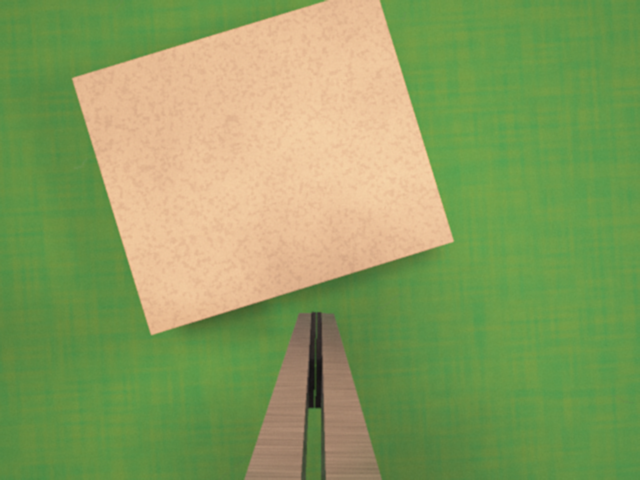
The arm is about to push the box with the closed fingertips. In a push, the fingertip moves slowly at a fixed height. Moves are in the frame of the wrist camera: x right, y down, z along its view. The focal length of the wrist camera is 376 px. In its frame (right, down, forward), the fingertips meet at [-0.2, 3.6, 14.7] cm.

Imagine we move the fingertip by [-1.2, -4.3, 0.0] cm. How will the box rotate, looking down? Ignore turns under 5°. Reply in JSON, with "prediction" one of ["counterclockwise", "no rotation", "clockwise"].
{"prediction": "no rotation"}

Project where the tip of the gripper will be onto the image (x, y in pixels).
[284, 221]

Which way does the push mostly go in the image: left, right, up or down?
up

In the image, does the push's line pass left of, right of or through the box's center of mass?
Through it
